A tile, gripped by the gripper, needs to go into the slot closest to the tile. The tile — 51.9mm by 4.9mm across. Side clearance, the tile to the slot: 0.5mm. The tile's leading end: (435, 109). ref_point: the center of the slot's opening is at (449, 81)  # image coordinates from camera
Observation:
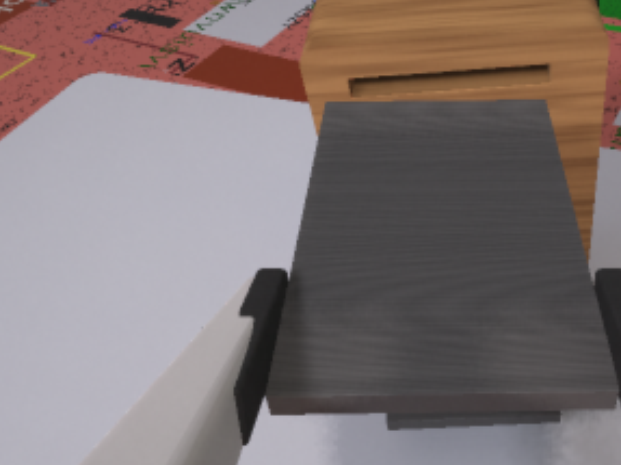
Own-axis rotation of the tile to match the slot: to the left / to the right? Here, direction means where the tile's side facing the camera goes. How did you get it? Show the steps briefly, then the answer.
Across its leading end, its midline runs from (326, 110) to (544, 108)
Matched to the slot, that would run from (328, 118) to (545, 100)
So it's rolled about 5° to the right
Final answer: Left
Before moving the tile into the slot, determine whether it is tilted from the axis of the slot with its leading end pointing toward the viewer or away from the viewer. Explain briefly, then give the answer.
Leading end at (435, 109)
50 mm back along its center line: (439, 253)
If it were straight, that would be at (435, 265)
The difference has a component of 11.5 px toward the viewer
At about 3.66 px/mm, that's 11.5 / 3.66 = 3.1 mm
Its tail end leans asin(3.1 / 50) = 4° that way, so its leading end points away from the viewer
Final answer: Away
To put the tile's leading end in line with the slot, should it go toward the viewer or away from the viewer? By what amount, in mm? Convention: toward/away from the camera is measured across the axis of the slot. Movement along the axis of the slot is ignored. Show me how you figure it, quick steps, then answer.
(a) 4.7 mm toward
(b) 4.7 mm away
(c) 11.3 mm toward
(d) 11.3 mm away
Leading end at (435, 109), slot at (449, 81)
Gap along the axis ≈ 19.0 mm
Pushed straight in, it lands at (436, 66)
Its miss has a component of 15.7 px toward the viewer
Scale that way ≈ 3.32 px/mm
Offset = 15.7 / 3.32 = 4.7 mm
Final answer: b
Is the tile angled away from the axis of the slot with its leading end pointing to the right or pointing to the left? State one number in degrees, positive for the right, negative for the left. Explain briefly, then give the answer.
Leading end at (435, 109)
50 mm back along its center line: (439, 253)
If it were straight, that would be at (435, 265)
The difference has a component of 4.2 px to the right
At about 5.41 px/mm, that's 4.2 / 5.41 = 0.8 mm
Its tail end leans asin(0.8 / 50) = 1° that way, so its leading end points to the left
Final answer: -1
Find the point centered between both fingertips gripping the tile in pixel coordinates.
(441, 291)
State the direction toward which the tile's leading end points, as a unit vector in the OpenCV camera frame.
[-0.02, -0.65, 0.76]
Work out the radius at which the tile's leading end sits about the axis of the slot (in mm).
5.8
